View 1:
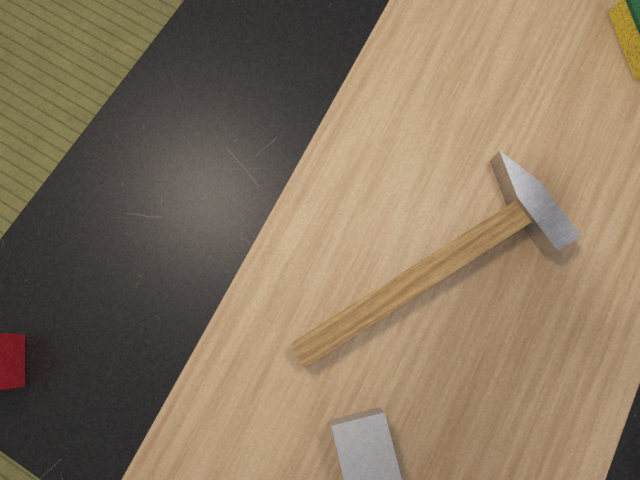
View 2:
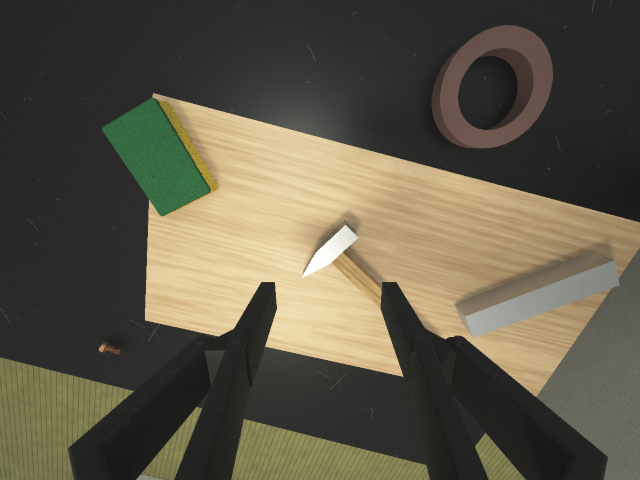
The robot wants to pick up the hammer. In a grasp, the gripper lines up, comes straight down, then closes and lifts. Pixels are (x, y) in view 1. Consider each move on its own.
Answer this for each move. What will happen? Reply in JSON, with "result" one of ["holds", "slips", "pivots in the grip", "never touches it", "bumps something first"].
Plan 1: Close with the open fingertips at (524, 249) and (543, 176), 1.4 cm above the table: {"result": "holds"}
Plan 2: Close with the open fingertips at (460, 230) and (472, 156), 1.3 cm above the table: {"result": "bumps something first"}
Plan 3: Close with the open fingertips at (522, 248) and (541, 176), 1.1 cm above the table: {"result": "holds"}
